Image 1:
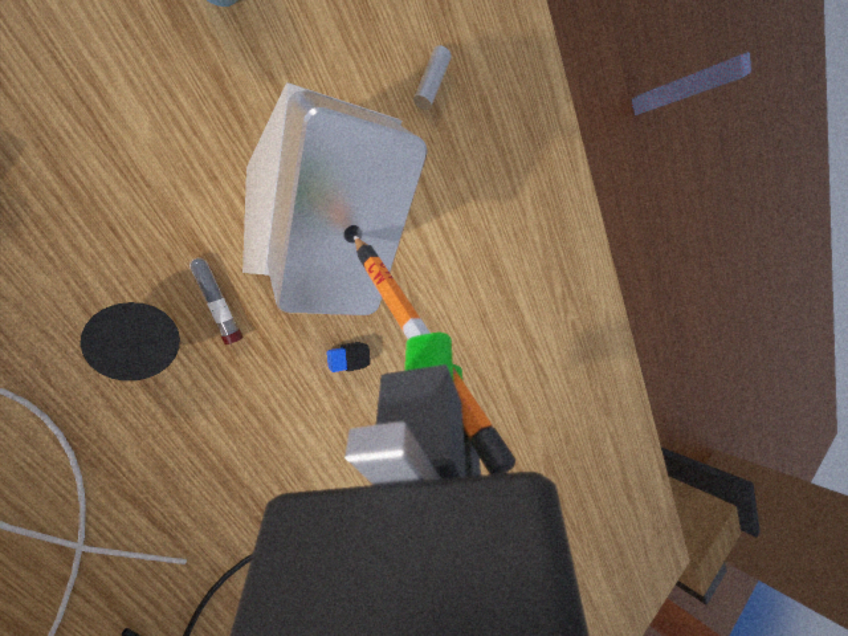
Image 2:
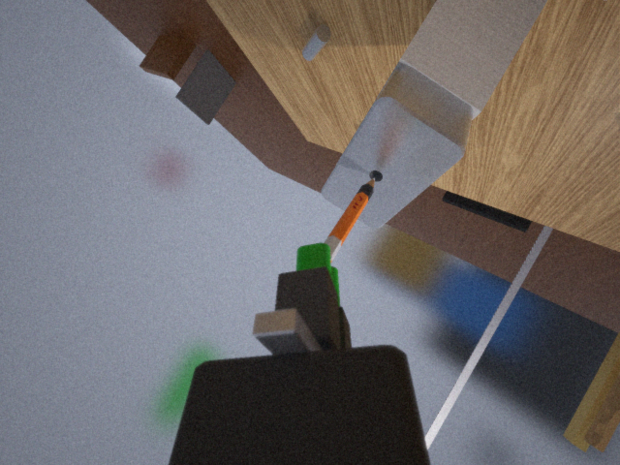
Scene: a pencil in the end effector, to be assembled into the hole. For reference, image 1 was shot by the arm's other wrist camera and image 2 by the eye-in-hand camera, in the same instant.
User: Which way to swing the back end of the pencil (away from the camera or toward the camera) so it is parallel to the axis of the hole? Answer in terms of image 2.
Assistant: Away

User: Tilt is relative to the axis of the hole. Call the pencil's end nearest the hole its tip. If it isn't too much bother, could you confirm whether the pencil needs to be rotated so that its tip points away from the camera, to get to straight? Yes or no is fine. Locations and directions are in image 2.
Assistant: No

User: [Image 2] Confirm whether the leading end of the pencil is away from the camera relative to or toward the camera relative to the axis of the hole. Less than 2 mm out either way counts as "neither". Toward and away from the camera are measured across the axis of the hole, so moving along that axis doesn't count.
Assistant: neither

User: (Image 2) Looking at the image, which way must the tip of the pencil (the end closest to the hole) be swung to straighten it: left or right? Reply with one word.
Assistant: left
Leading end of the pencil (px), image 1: [355, 236]
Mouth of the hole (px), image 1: [353, 234]
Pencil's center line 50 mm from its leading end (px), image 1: [399, 306]
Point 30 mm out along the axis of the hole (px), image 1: [373, 265]
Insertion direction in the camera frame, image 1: [-0.40, -0.58, 0.70]
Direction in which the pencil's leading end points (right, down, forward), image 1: [-0.45, -0.66, 0.60]
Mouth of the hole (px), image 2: [375, 176]
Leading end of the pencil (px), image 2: [374, 178]
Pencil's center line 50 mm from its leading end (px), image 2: [343, 227]
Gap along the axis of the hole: 3 mm
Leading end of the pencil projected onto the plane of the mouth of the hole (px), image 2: [375, 175]
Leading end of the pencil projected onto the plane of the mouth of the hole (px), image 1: [353, 234]

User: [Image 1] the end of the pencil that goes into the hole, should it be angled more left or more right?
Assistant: right

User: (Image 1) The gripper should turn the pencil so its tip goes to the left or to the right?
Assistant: So the tip goes to the right.

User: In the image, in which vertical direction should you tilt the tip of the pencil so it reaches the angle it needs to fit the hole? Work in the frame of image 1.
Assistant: Down

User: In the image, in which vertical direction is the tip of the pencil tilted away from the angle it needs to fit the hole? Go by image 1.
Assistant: Up
